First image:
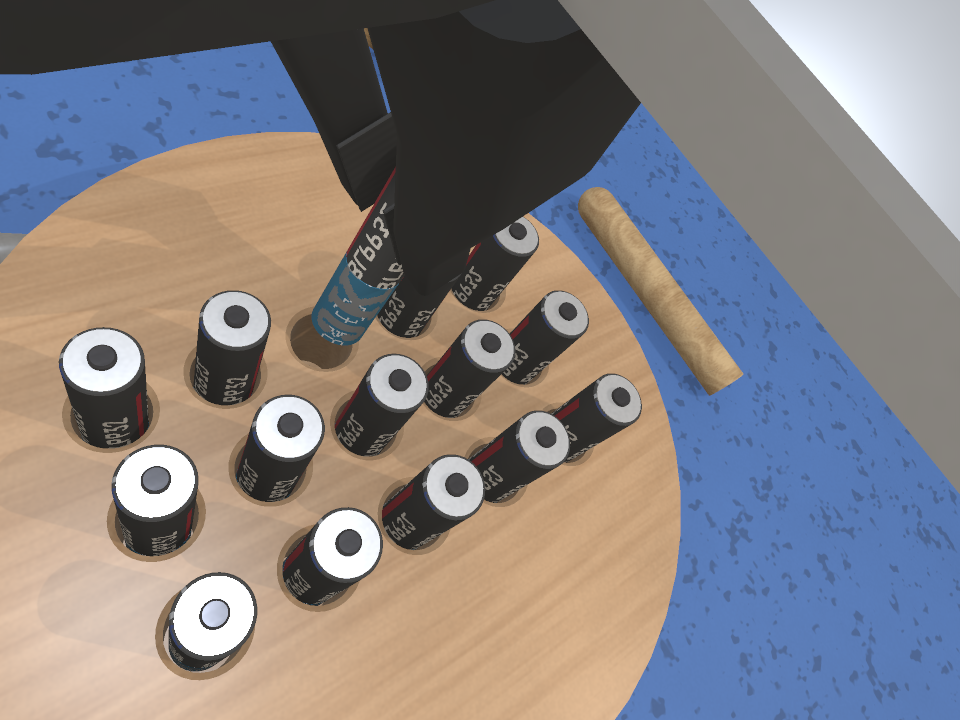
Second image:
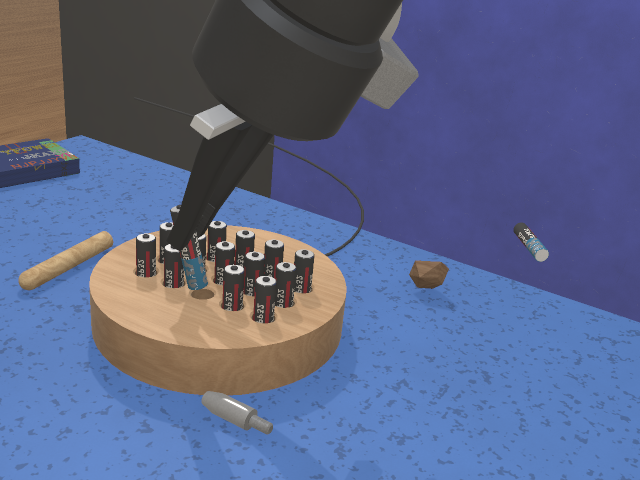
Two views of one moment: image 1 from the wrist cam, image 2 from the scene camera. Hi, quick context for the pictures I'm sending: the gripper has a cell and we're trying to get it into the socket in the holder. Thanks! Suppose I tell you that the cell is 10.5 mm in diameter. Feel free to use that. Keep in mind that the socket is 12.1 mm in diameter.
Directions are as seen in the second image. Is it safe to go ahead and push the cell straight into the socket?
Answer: No. Swing the cell's tail end 13° to the right and 4° toward the viewer, pivoting on its tip. Move the cell 2.4 mm to the right and 1.1 mm toward the viewer. Then guide it straight in.
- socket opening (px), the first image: (322, 338)
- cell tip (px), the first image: (337, 323)
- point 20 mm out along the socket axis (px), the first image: (345, 286)
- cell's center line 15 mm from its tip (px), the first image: (368, 274)
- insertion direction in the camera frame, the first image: [-0.38, 0.42, 0.82]
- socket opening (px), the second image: (202, 292)
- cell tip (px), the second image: (198, 285)
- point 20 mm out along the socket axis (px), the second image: (203, 258)
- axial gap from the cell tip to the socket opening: 3.4 mm
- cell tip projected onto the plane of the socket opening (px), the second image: (198, 291)
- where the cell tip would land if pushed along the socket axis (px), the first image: (333, 331)
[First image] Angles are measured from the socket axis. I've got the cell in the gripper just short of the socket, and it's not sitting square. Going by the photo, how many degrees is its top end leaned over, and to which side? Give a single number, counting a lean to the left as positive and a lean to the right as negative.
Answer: -5°
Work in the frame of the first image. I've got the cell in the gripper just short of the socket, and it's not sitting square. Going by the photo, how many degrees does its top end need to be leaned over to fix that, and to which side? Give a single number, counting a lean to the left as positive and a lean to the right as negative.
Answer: 5°
